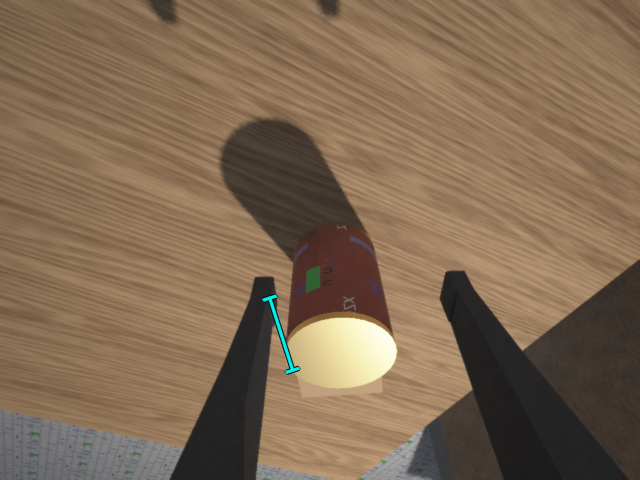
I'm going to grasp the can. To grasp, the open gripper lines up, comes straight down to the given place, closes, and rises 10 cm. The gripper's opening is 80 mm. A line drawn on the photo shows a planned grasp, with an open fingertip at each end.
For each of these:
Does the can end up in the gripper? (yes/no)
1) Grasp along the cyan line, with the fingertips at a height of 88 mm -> no
